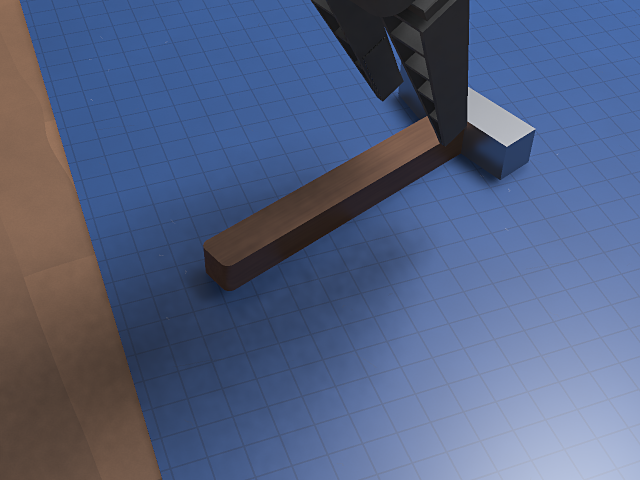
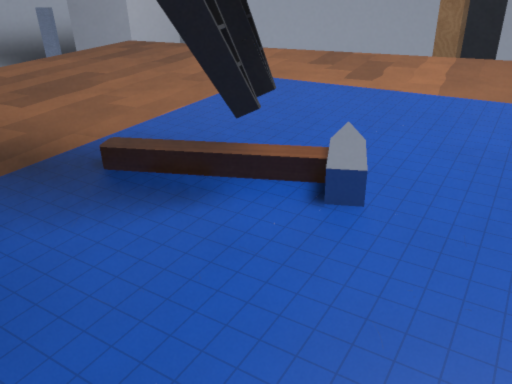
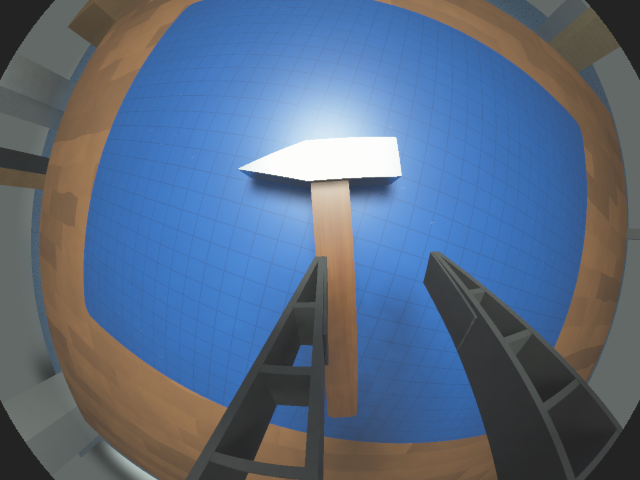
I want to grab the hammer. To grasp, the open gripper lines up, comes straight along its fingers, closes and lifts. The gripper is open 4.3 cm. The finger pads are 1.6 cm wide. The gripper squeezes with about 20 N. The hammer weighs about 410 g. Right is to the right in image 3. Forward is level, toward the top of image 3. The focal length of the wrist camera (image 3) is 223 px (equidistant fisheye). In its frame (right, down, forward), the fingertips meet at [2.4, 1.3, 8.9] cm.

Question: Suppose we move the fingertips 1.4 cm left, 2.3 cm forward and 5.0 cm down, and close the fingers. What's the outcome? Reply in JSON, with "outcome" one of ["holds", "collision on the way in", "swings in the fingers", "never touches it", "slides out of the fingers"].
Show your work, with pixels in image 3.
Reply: Open fingertips: [306, 221] and [373, 219]
Their height above the table: 0.7 cm
Way in: clear.
The fingers overlap it by 1.6 cm from their tips.
Width at the pads: 2.3 cm
Once gripped, the pads press on it head-on.
Weight: about 410 g
Center of mass: [334, 180]
The pads can hold that.
Answer: {"outcome": "holds"}

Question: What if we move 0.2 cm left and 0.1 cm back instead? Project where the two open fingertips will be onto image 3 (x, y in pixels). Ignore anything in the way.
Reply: [323, 276] and [423, 271]

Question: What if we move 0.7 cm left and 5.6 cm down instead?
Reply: [317, 257] and [381, 254]

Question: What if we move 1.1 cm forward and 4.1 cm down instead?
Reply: [328, 241] and [399, 239]

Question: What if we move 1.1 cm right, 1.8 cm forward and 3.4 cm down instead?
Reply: [347, 229] and [419, 227]

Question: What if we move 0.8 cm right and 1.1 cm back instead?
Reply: [347, 298] and [440, 291]

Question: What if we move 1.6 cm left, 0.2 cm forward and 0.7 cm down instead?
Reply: [290, 264] and [386, 261]

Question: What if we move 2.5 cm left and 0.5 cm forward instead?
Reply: [268, 260] and [372, 257]
